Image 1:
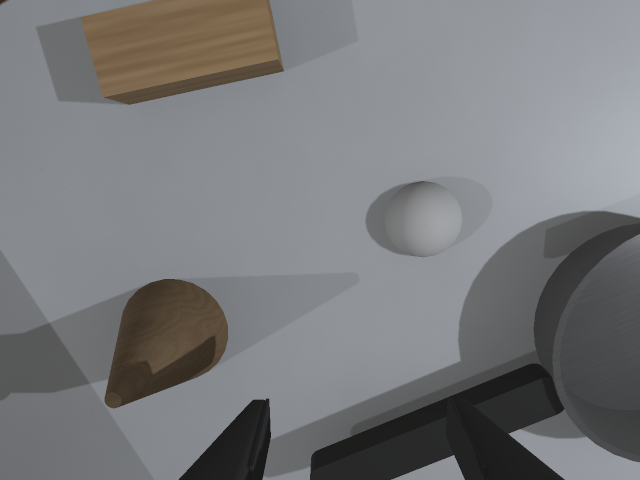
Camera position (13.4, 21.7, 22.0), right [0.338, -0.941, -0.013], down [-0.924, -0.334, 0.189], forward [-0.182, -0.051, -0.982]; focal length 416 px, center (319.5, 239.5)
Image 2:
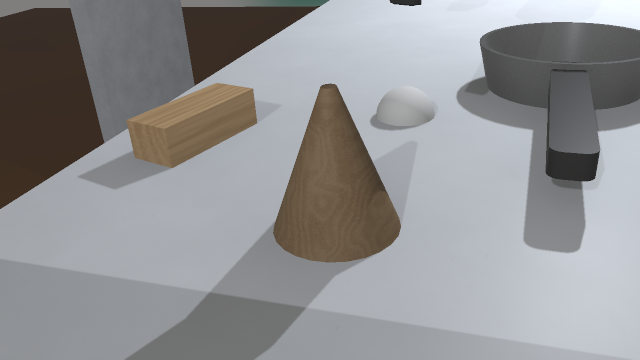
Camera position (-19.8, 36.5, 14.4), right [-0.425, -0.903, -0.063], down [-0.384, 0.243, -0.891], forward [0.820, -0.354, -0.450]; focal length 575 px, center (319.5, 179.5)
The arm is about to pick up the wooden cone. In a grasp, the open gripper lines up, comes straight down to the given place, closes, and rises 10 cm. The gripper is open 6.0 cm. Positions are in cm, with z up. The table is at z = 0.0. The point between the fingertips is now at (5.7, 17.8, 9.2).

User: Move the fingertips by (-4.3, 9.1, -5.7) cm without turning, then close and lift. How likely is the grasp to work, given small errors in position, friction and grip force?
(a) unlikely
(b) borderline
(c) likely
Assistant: c

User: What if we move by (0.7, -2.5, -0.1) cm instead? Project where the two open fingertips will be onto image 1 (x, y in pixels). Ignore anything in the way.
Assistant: (345, 420) and (521, 419)

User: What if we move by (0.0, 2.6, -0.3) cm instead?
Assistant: (200, 388) and (374, 387)

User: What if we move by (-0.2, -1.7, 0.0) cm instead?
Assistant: (316, 437) and (491, 436)

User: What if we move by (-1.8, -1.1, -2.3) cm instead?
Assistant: (290, 428) and (438, 428)

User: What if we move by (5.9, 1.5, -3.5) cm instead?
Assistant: (293, 227) and (445, 225)

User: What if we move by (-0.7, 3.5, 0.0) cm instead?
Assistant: (165, 403) and (342, 402)

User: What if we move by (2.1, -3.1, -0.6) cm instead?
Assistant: (374, 383) and (547, 382)
